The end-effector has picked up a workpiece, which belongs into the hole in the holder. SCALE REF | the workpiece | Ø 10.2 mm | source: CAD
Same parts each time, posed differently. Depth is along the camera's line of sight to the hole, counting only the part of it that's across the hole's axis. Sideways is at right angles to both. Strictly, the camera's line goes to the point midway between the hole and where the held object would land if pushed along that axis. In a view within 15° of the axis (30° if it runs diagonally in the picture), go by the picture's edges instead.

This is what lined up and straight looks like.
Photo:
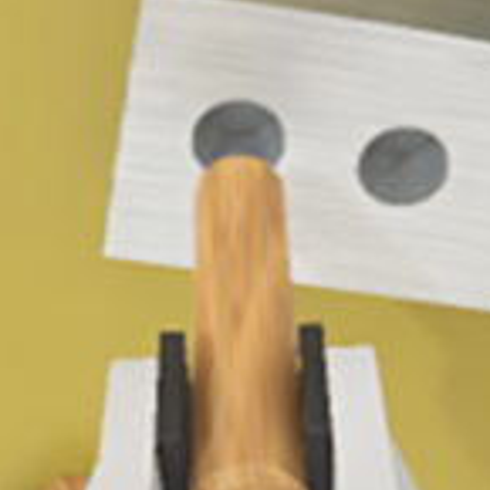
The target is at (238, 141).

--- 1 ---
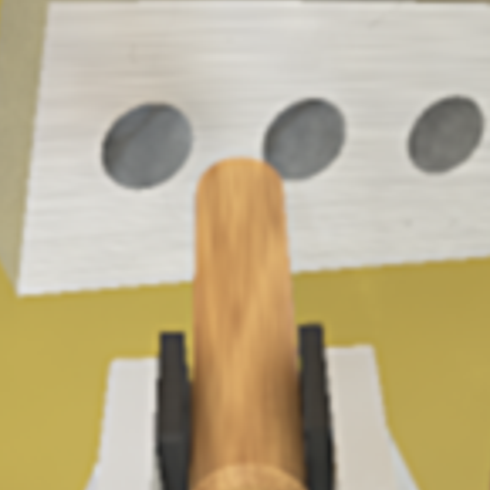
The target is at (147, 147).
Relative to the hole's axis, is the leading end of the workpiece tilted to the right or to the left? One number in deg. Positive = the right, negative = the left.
19

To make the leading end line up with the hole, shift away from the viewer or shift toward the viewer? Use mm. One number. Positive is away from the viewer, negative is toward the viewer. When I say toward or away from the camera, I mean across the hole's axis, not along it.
-6
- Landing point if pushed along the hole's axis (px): (211, 154)

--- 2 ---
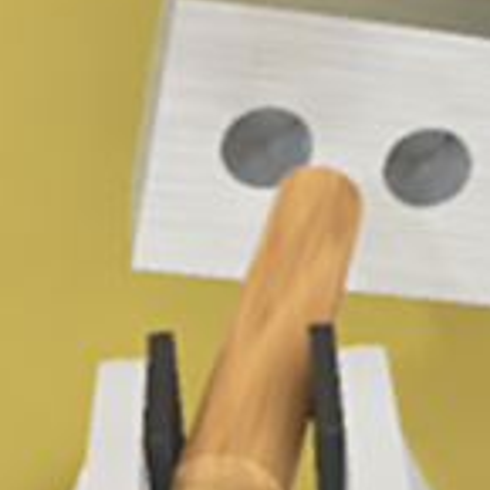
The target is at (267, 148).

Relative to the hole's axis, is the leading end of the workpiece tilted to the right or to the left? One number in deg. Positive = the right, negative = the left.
16
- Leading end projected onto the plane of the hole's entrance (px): (306, 142)

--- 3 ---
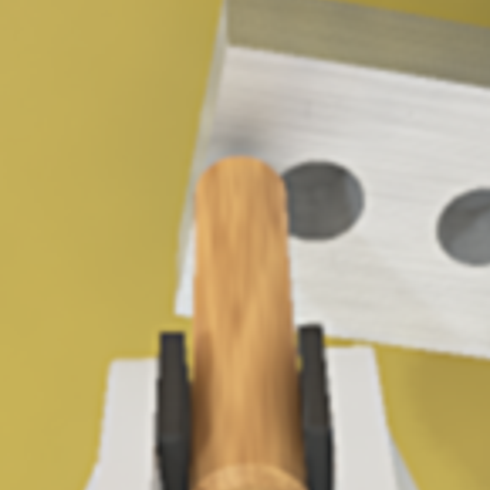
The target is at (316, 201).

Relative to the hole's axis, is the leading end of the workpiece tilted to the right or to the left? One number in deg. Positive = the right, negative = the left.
0

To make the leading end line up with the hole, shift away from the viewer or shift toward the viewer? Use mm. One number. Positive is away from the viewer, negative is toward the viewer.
5
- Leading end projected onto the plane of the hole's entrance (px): (239, 170)
